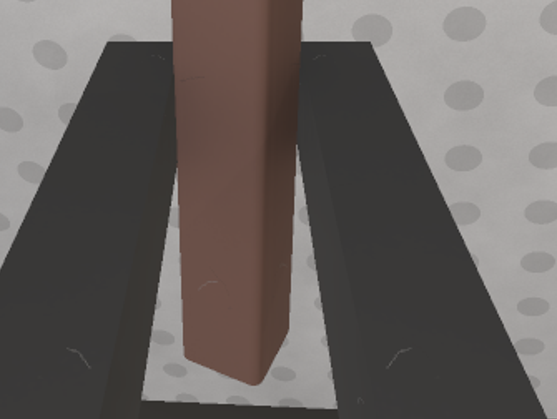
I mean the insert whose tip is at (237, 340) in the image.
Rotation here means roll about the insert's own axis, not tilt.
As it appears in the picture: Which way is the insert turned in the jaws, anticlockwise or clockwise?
Clockwise
